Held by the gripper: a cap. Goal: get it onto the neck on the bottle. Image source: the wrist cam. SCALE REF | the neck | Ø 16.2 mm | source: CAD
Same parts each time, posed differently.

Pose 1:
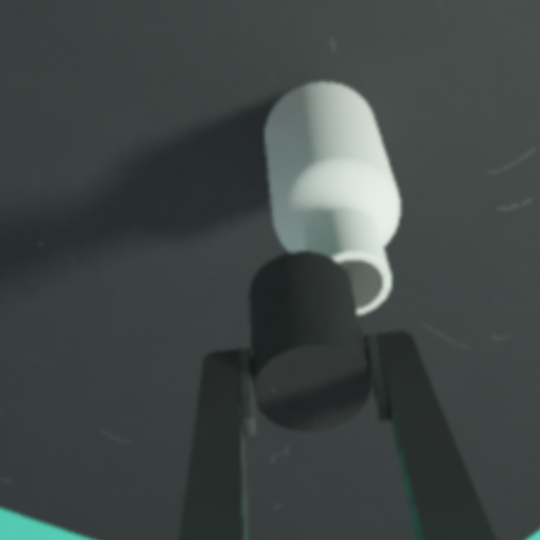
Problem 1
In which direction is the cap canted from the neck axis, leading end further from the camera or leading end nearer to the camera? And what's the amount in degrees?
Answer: further, 1°
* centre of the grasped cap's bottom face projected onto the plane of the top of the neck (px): (300, 292)
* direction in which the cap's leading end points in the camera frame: [-0.07, -0.62, 0.78]

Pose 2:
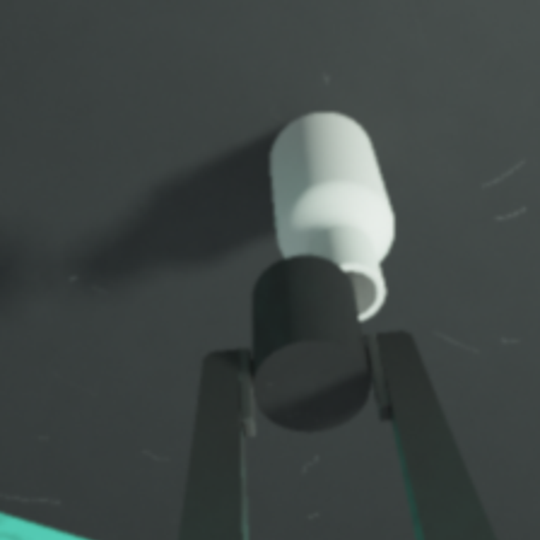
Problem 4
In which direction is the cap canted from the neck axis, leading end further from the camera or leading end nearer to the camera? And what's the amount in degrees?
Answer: further, 2°
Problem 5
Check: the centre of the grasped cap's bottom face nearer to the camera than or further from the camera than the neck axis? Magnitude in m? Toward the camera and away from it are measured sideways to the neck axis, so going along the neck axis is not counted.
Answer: nearer, 0.011 m
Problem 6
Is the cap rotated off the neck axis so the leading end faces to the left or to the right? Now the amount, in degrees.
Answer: right, 1°
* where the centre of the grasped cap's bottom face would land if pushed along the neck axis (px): (299, 262)
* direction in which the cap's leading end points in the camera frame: [-0.05, -0.57, 0.82]

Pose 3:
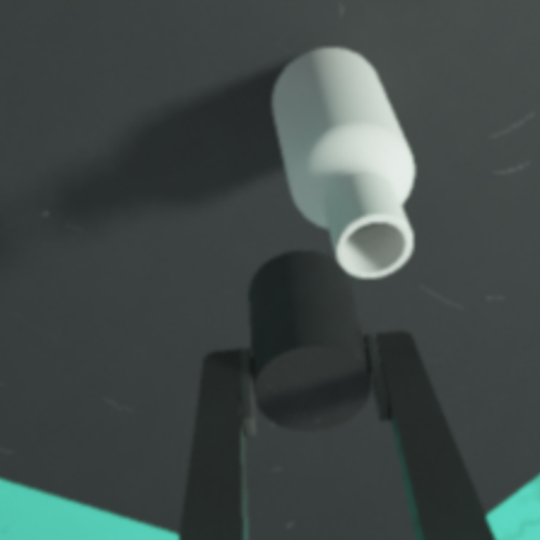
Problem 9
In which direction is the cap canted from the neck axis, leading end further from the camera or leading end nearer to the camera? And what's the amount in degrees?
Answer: further, 3°
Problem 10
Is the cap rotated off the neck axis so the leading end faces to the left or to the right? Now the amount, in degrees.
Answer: right, 2°
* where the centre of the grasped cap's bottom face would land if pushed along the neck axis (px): (295, 268)
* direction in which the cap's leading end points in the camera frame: [-0.07, -0.63, 0.77]

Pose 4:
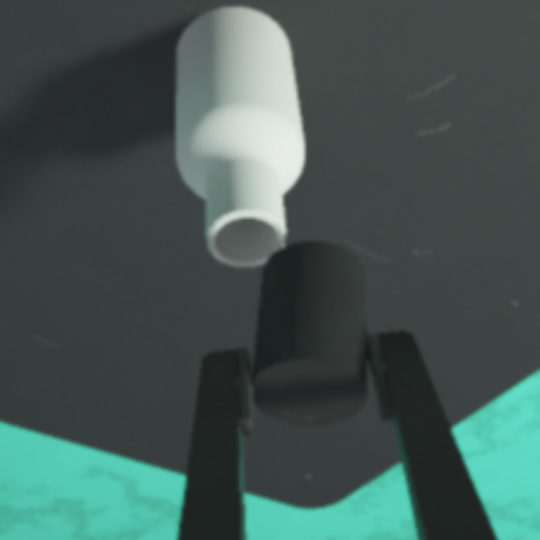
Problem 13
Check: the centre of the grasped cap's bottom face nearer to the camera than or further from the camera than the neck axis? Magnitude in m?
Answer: further, 0.002 m
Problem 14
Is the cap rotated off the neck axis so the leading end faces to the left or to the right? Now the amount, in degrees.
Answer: right, 8°
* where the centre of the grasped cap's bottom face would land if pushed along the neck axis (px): (309, 240)
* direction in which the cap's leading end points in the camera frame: [0.05, -0.77, 0.64]

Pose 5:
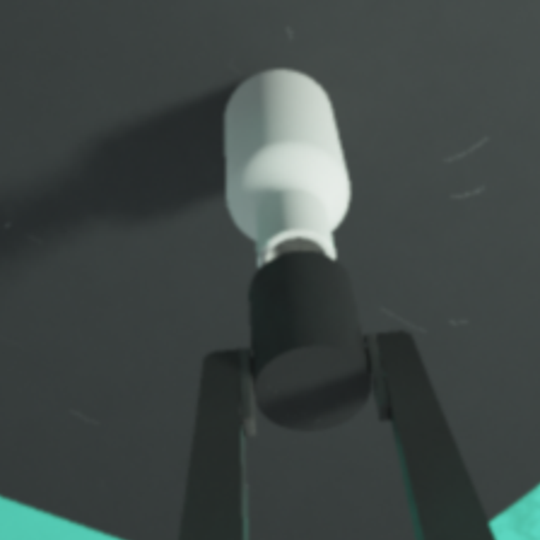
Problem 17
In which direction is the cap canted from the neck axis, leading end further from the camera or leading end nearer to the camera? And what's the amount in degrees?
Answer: 0°
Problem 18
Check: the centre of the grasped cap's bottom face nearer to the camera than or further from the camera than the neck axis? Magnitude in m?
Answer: 0.000 m
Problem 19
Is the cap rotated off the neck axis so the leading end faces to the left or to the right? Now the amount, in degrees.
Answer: 0°
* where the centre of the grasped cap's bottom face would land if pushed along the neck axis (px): (296, 262)
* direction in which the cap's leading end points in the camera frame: [-0.07, -0.63, 0.77]

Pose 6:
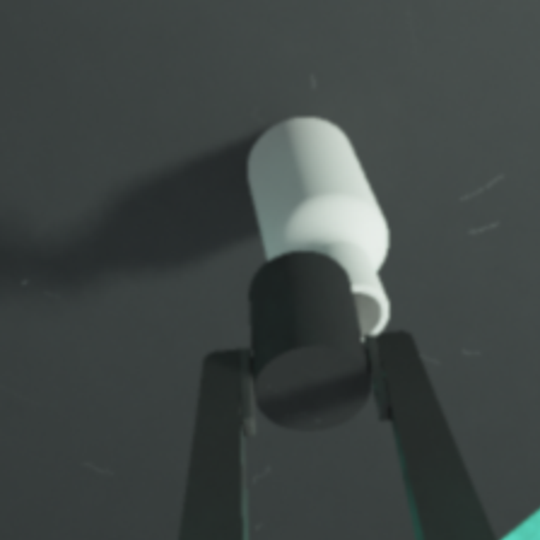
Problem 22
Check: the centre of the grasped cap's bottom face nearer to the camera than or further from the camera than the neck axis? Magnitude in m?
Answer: nearer, 0.011 m
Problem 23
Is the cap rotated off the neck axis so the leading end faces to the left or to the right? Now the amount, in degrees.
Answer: right, 5°
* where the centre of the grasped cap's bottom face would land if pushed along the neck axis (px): (299, 288)
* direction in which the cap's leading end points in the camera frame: [-0.07, -0.63, 0.77]

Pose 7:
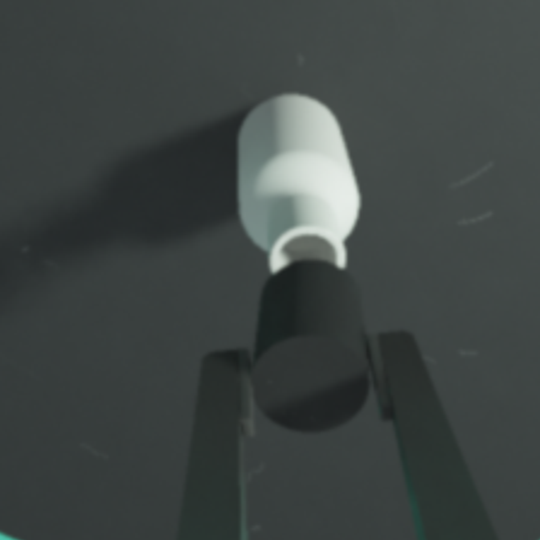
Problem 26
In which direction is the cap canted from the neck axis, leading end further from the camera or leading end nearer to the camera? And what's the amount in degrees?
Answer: further, 3°
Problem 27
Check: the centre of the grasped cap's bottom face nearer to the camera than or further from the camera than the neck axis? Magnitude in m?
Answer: further, 0.002 m
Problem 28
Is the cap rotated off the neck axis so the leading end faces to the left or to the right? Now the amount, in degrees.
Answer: right, 5°
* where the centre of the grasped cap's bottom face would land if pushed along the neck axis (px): (306, 269)
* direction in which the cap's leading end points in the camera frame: [0.02, -0.52, 0.86]

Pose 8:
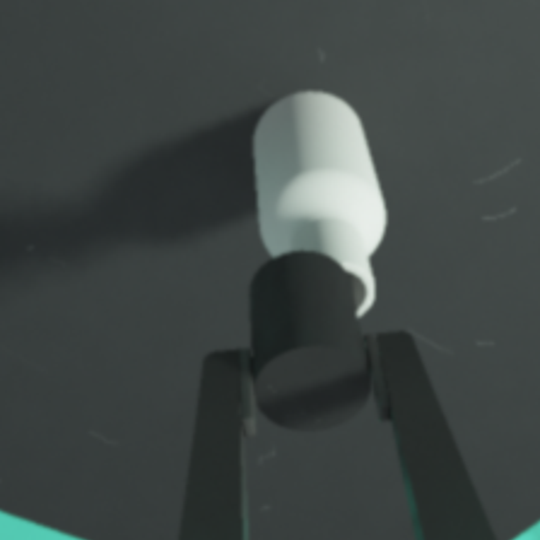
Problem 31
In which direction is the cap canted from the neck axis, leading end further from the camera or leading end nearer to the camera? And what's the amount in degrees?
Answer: 0°
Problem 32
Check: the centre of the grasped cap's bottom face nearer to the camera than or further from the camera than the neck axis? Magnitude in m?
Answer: nearer, 0.004 m
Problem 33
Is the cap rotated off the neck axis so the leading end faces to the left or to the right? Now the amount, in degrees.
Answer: 0°
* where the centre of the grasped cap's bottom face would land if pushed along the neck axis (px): (300, 286)
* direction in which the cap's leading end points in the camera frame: [-0.07, -0.63, 0.77]
